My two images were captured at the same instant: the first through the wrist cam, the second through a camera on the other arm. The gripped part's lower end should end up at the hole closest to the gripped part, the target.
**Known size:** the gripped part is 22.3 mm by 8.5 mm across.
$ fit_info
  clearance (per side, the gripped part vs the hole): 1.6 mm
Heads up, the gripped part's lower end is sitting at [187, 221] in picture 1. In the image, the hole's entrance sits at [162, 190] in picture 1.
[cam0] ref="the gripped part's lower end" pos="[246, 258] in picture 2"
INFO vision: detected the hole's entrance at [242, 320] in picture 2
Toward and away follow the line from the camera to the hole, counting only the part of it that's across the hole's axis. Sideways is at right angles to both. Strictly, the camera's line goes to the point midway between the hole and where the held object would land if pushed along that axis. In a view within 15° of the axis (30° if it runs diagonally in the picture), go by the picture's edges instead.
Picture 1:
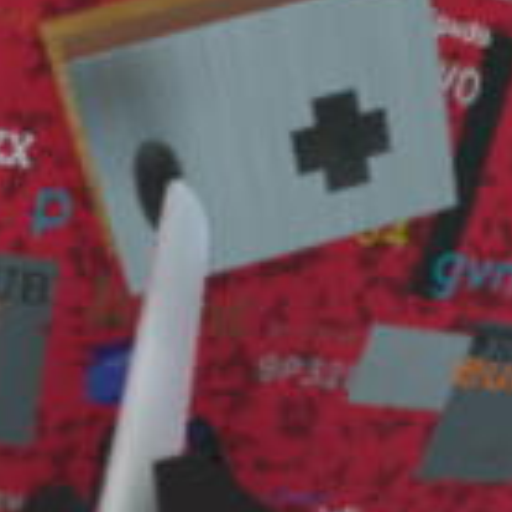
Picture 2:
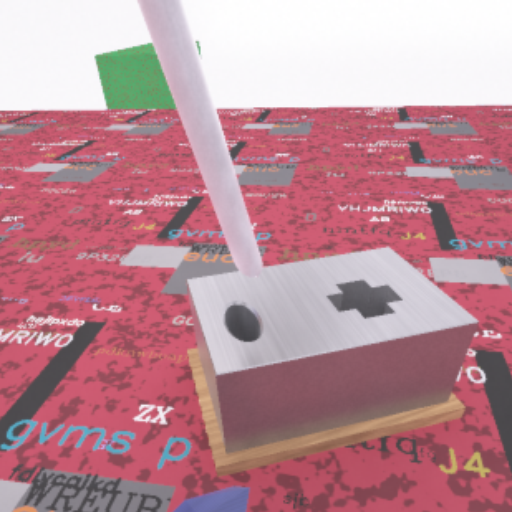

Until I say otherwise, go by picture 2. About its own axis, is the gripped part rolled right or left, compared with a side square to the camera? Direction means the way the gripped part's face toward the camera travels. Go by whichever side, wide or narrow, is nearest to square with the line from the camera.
Right

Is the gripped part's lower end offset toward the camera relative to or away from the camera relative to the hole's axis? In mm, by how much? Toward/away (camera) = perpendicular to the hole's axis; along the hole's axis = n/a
Away, 1 mm

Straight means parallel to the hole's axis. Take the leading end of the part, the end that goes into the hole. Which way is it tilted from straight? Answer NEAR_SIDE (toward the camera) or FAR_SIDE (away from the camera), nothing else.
FAR_SIDE

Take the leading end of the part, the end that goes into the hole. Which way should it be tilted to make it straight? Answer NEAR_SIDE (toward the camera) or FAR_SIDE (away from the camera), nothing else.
NEAR_SIDE

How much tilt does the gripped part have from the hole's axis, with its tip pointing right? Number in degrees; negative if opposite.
13

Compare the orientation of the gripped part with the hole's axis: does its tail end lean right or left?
Left

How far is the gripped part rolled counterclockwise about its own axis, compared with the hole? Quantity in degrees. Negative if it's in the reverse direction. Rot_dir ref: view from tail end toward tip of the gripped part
1
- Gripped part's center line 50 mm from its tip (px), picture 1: [162, 372]
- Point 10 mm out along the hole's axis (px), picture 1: [167, 204]
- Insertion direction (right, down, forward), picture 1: [-0.06, -0.43, 0.90]
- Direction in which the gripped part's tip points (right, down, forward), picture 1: [0.16, -0.59, 0.79]
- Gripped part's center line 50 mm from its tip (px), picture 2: [186, 79]
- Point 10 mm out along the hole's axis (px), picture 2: [240, 295]
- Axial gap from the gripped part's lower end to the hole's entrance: 23 mm
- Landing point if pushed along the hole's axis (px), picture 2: [250, 318]
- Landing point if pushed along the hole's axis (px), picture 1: [174, 187]
